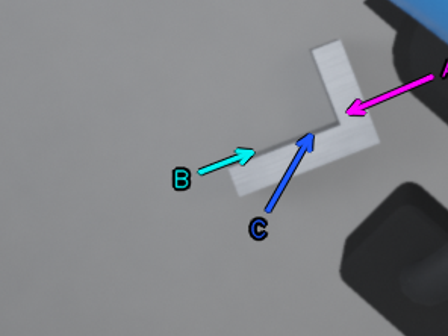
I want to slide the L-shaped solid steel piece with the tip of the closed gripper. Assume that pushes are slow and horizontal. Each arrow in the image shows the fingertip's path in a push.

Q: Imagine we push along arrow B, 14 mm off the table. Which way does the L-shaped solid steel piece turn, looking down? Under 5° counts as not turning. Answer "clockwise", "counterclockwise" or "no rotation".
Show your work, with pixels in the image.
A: The push goes from [200, 172] to [251, 152].
In the image, it goes mostly right.
The center of mass is at [315, 128].
The push's line passes through the center of mass.
Pushing right, through the center of mass, slides it with almost no turn.
Answer: no rotation
